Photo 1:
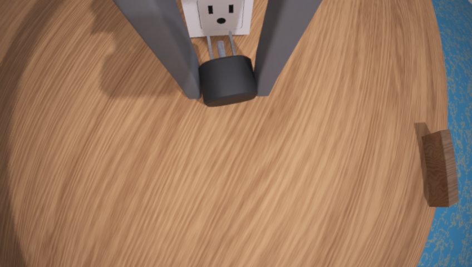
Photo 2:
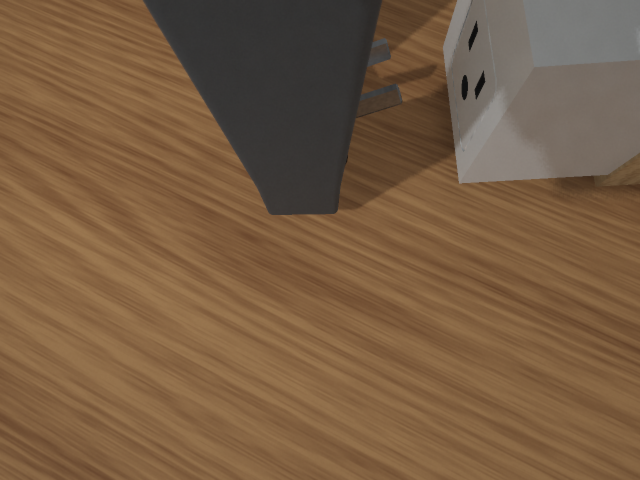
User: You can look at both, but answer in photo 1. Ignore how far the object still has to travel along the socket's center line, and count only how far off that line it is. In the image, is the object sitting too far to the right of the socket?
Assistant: No

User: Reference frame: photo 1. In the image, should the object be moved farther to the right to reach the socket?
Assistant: Yes

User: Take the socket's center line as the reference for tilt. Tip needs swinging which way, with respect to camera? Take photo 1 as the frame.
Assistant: Away from the camera.

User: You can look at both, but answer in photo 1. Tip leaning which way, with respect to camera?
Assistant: Toward the camera.

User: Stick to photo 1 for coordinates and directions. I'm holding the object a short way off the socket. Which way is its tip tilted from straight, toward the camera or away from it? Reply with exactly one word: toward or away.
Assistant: toward

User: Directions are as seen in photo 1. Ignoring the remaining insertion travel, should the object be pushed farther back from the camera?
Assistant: No.

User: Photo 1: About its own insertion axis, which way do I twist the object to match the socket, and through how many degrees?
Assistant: Clockwise, through 2.1 degrees.

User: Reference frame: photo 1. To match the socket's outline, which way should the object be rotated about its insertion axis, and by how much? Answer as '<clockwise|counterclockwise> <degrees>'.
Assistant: clockwise 2.1

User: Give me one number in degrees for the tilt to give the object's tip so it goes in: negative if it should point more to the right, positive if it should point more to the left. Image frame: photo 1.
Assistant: -7.7°

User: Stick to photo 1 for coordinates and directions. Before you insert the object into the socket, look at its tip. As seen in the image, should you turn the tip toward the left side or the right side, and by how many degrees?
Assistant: The right side, 7.7 degrees

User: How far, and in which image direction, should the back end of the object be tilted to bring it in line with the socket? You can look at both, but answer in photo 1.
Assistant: 7.7° to the left
